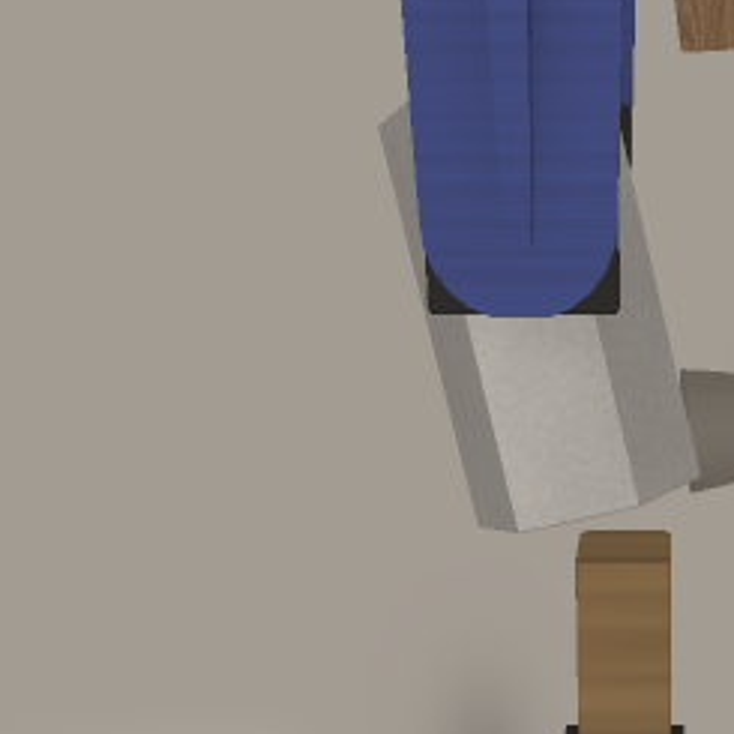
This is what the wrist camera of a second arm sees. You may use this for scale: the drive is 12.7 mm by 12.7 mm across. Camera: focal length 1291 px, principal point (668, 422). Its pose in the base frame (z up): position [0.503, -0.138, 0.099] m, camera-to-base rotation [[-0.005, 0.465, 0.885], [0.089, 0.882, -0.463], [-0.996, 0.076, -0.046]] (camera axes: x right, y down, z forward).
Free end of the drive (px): (624, 546)
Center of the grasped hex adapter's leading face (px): (589, 502)
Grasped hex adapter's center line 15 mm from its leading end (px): (560, 382)
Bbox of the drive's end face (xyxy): [574, 531, 670, 563]
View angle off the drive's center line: 70.0°
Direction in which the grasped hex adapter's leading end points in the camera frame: [0.23, 0.97, 0.10]
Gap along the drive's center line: 12.0 mm
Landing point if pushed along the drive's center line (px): (590, 595)

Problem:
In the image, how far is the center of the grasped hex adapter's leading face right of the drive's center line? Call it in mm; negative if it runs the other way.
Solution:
-4.5

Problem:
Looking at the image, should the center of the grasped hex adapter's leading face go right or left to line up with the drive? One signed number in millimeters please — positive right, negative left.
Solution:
4.5

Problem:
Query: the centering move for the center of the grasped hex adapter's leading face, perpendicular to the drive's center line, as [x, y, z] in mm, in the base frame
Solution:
[13.0, -11.5, -4.7]

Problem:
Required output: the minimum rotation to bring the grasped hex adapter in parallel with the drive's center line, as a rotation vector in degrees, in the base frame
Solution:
[10, -8, -9]

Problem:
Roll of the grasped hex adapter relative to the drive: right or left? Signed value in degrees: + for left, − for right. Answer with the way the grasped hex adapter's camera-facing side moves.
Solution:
0.7

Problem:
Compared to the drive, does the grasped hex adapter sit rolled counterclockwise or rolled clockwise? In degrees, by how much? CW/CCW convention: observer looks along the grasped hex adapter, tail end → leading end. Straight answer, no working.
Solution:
0.7° clockwise

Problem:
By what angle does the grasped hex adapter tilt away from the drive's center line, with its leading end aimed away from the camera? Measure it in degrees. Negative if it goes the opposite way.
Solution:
-9.5

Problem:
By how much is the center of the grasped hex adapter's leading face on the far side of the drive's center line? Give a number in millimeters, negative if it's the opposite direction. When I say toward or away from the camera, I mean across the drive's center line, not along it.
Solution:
-17.4

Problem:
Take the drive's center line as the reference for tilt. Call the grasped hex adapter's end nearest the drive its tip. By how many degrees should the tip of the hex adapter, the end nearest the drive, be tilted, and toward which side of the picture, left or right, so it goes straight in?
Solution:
12.6° to the left

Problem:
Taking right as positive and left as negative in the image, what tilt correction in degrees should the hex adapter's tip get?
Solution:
-12.6°
